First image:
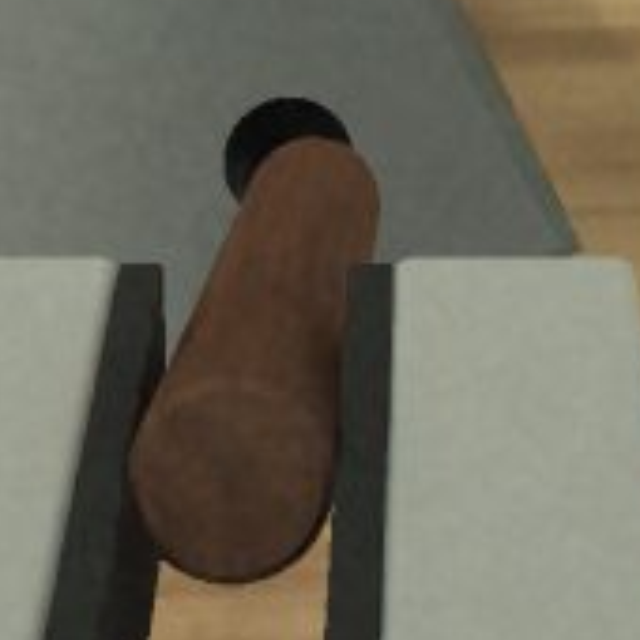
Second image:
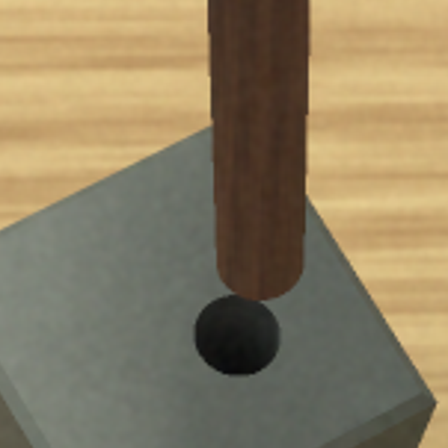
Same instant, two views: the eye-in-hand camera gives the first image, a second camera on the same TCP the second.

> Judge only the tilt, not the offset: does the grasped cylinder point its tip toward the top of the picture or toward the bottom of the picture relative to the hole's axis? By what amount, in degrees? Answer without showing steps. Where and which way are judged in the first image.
7 degrees down

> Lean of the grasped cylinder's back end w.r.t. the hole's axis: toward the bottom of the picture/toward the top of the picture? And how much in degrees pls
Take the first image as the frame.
7 degrees up

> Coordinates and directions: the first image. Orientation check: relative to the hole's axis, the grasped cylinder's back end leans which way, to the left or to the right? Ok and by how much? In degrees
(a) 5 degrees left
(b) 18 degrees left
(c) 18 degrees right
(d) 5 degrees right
a

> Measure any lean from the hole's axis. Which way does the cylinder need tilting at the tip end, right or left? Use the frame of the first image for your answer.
Left

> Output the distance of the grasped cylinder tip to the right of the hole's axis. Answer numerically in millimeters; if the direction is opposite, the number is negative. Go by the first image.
1

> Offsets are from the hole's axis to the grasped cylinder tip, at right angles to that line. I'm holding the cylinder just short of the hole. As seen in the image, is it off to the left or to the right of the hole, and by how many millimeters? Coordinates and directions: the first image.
To the right, 1 mm

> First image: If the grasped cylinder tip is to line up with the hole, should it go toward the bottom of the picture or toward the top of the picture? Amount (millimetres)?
1 mm down

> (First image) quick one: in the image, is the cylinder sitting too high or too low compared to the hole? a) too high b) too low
a
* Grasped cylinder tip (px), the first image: (314, 203)
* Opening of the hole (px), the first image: (288, 161)
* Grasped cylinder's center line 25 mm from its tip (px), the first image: (286, 294)
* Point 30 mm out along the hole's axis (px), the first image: (321, 338)
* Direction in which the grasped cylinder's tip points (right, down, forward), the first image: [0.00, 0.03, 1.00]
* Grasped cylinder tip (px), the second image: (260, 264)
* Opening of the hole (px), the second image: (237, 335)
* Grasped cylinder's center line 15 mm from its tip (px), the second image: (259, 144)
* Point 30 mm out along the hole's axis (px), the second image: (279, 147)
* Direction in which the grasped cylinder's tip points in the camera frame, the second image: [0.01, 0.32, 0.95]
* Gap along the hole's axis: 11 mm
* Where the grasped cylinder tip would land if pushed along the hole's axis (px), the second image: (246, 326)
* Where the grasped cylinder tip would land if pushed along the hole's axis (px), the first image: (302, 147)

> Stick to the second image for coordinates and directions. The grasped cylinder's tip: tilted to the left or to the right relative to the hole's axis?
Right
